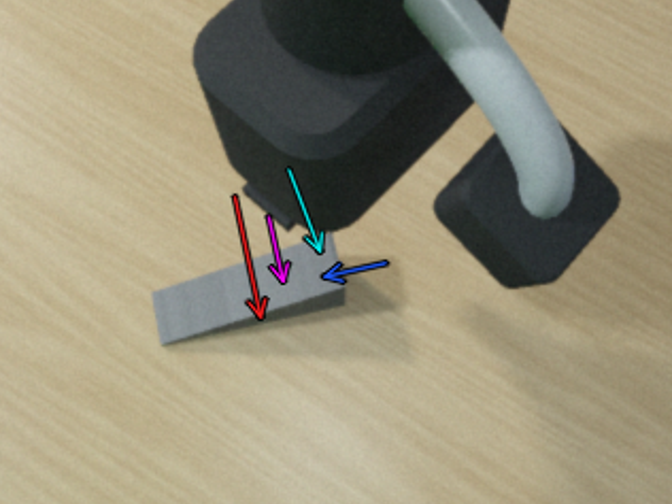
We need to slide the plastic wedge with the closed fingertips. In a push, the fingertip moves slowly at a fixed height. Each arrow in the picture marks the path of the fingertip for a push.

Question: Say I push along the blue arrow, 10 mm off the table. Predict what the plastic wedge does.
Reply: It slides along with almost no turn.
